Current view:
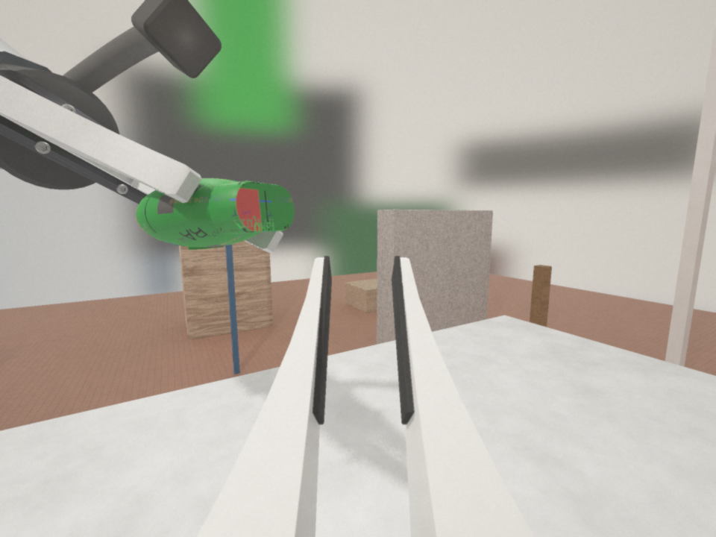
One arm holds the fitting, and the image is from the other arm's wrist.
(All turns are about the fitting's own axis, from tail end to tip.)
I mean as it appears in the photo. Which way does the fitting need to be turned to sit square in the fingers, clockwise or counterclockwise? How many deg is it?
27° clockwise
